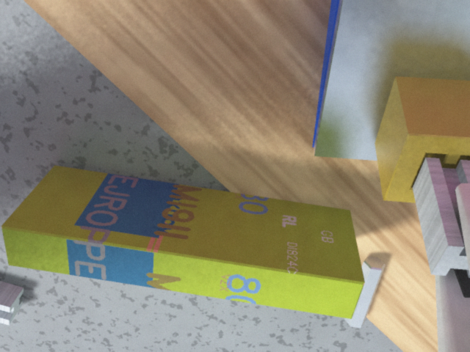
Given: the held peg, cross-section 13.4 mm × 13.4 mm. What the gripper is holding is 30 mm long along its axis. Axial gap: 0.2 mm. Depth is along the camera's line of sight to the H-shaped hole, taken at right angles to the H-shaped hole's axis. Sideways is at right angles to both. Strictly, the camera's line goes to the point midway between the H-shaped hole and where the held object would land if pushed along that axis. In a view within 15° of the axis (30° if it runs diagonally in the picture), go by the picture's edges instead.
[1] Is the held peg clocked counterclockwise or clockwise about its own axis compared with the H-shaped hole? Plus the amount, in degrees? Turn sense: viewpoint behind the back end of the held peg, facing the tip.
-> 0 deg

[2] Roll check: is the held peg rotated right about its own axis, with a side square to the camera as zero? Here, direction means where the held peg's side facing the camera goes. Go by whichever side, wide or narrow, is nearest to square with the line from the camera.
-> Yes

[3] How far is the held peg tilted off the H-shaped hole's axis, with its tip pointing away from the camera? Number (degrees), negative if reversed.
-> 0

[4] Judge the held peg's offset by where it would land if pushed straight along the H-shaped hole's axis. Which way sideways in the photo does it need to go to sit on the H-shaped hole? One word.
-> right

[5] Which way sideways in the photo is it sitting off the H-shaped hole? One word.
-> left
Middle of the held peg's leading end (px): (442, 175)
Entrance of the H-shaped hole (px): (445, 173)
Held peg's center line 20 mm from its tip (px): (457, 229)
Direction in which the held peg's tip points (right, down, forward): [0.10, -0.73, 0.67]
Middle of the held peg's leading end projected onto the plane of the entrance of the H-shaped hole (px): (441, 174)
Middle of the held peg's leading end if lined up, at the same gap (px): (445, 174)
